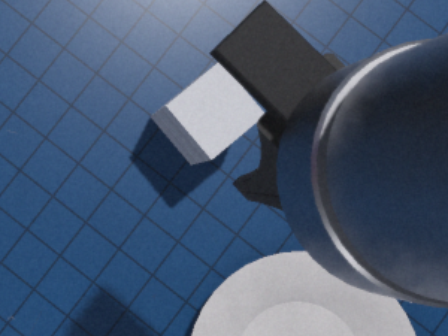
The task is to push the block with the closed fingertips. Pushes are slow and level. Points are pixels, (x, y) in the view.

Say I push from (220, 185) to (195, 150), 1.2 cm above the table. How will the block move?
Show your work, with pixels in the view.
In the view, it goes mostly up.
The center of mass is at (204, 115). Projected to the push's height, it's at (199, 118).
The push's line passes left of the center of mass.
Pushing up, left of the center of mass, turns it clockwise.
Answer: It slides, and turns clockwise by about 20° (seen from above).
